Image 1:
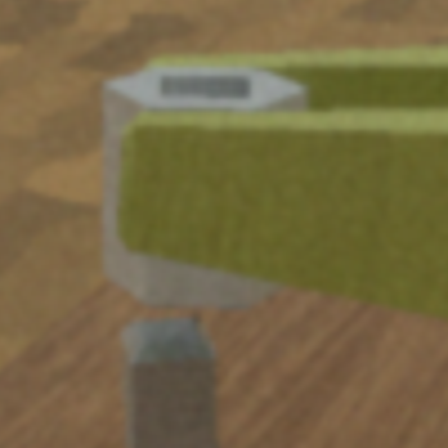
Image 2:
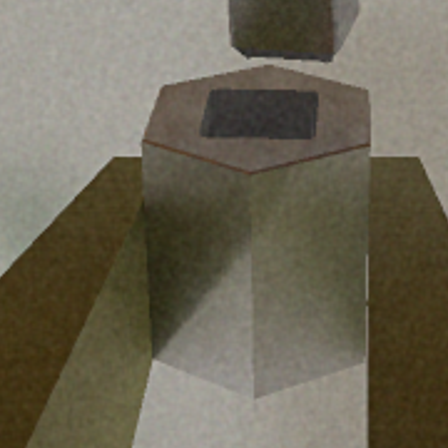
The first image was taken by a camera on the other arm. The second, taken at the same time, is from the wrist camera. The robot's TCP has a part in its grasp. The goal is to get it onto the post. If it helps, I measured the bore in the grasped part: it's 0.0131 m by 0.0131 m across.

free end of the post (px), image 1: (168, 330)
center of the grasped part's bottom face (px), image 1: (201, 278)
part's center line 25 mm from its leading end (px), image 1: (204, 114)
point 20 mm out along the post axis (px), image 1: (164, 202)
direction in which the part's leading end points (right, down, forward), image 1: [-0.01, 0.95, 0.30]
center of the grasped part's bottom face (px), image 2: (260, 113)
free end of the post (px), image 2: (297, 43)
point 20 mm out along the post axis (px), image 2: (303, 191)
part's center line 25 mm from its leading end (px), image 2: (262, 296)
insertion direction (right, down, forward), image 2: [-0.02, -0.91, -0.41]
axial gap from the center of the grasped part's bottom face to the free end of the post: 0.7 cm
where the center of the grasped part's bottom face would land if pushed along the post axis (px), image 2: (257, 62)
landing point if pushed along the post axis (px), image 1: (201, 319)
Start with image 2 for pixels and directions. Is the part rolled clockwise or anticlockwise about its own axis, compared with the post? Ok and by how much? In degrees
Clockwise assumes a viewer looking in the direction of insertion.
clockwise, 11°
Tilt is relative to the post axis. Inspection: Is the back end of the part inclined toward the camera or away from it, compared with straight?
The back end is inclined 2° toward the camera.
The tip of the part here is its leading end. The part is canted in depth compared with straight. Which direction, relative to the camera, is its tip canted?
Away from the camera
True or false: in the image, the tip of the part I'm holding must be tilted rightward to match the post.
False
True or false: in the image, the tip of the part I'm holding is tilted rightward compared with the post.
True
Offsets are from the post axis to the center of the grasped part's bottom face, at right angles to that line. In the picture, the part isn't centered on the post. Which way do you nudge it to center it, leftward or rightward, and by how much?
Rightward, 5 mm
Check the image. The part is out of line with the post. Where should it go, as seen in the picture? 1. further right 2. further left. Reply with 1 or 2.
1
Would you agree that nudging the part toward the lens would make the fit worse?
Yes
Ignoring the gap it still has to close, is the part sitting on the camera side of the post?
Yes
